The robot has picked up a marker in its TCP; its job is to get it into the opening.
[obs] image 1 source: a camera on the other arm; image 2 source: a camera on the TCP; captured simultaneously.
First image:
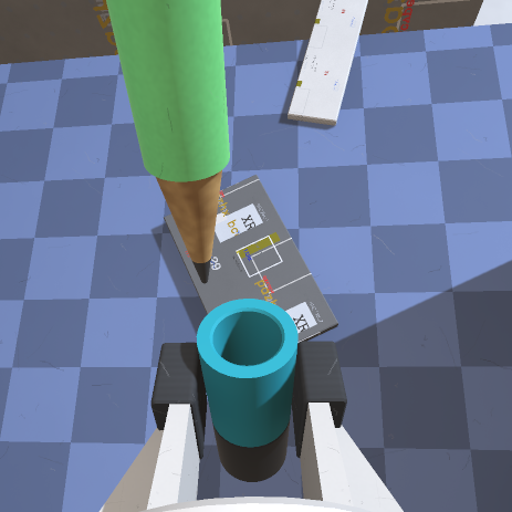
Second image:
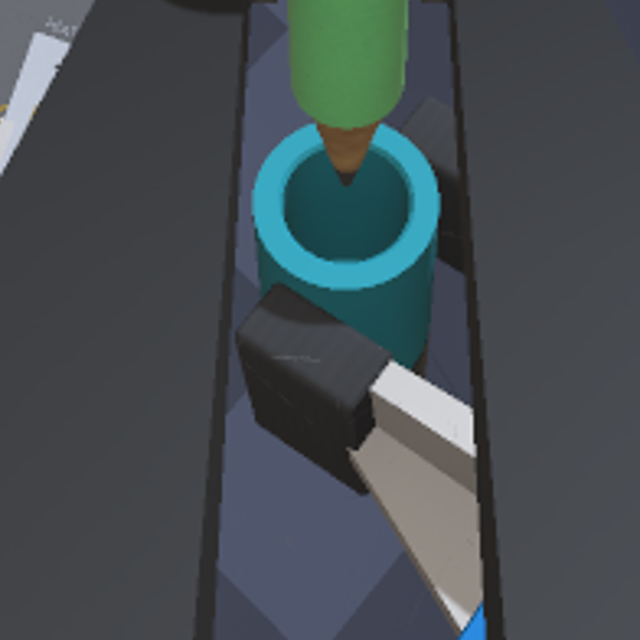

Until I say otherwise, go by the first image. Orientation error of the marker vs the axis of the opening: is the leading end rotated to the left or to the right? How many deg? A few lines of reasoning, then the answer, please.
Leading end at (204, 281)
30 mm back along its center line: (182, 123)
If it were straight, that would be at (181, 123)
The difference has a component of 0.6 px to the right
At about 7.35 px/mm, that's 0.6 / 7.35 = 0.1 mm
Its rear end leans asin(0.1 / 30) = 0° that way
Answer: 0°
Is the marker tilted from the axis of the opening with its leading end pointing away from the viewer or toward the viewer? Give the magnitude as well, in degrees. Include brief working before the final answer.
Leading end at (204, 281)
30 mm back along its center line: (182, 123)
If it were straight, that would be at (181, 123)
The difference has a component of 0.5 px toward the viewer
At about 3.42 px/mm, that's 0.5 / 3.42 = 0.1 mm
Its rear end leans asin(0.1 / 30) = 0° that way
Answer: 0°
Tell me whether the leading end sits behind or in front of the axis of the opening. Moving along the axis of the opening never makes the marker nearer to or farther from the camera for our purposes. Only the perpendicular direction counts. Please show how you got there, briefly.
The first image: leading end at (204, 281), opening at (247, 335)
The second image: leading end at (346, 182), opening at (345, 201)
Let g be the gap along the axis, d the offset away from the first image's camera, and s the offset to the right in the first image
s ≈ -7.9 mm
In the first image it looks 10.7 mm out along the axis: 0.62 g + 0.78 d + 0.05 s = 10.7
In the second image it looks 0.1 mm across the axis (right is positive): -0.86 d + 0.52 s = 0.1
Solving: g = 24.1 mm, d = -4.9 mm
Answer: in front
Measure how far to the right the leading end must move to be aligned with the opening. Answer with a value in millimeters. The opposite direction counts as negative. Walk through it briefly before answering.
Leading end at (204, 281), opening at (247, 335)
Gap along the axis ≈ 24.0 mm
Pushed straight in, it lands at (215, 354)
Its miss has a component of 33.4 px to the left
Scale that way ≈ 4.2 px/mm
Offset = 33.4 / 4.2 = 8.0 mm
Answer: 8.0
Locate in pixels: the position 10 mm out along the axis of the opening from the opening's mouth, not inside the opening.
(245, 307)
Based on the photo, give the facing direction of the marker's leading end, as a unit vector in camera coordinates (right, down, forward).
[0.01, 0.63, 0.78]
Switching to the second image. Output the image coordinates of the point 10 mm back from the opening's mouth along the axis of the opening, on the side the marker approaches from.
(345, 165)
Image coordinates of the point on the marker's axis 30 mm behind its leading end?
(347, 54)
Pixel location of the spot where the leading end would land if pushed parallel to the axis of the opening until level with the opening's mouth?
(346, 267)
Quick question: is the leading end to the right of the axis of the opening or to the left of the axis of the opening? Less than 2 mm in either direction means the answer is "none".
none
